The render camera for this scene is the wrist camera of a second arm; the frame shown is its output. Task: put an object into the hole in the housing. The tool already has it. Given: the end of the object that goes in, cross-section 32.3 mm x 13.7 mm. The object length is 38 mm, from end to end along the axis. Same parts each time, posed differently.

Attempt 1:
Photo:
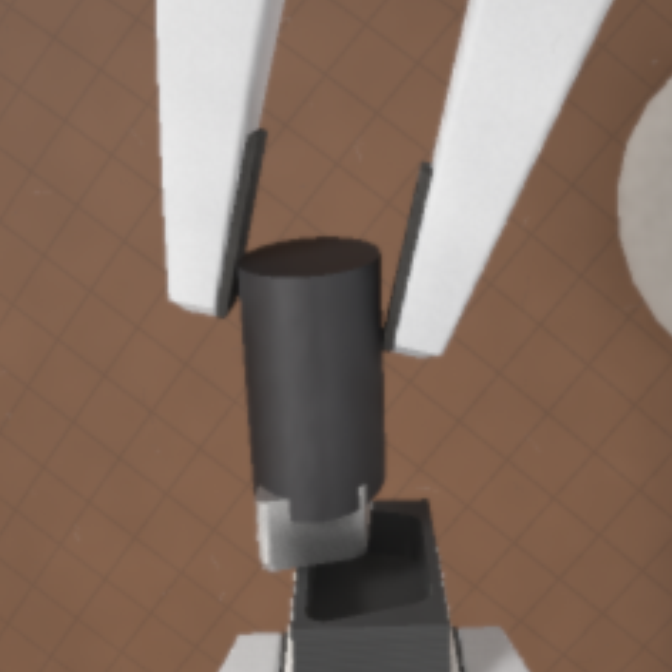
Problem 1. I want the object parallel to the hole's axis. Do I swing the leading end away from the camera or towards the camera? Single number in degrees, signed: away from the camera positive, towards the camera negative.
0
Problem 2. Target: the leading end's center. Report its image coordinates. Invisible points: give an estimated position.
(322, 521)
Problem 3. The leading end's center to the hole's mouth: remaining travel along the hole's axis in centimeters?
0.08 cm

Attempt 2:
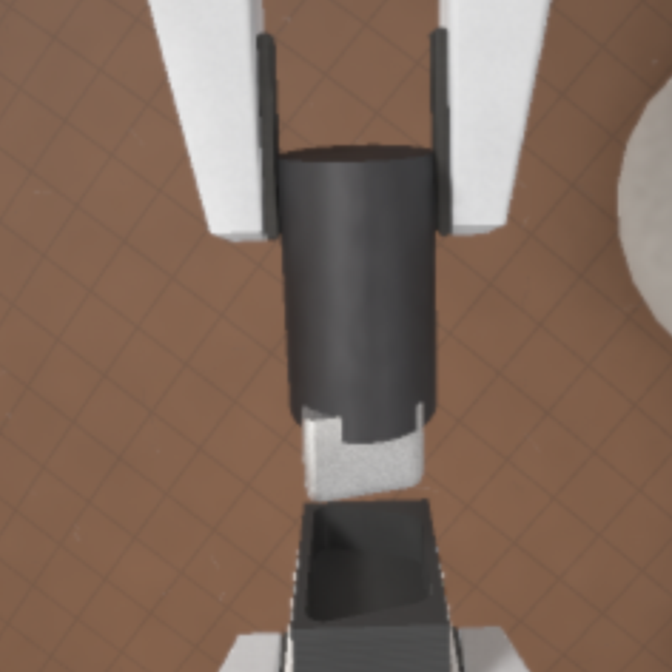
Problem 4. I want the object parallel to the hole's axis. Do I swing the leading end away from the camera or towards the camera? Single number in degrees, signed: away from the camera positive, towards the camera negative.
0
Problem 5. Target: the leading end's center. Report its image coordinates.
(364, 452)
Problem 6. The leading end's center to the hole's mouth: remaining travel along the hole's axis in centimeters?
1.46 cm
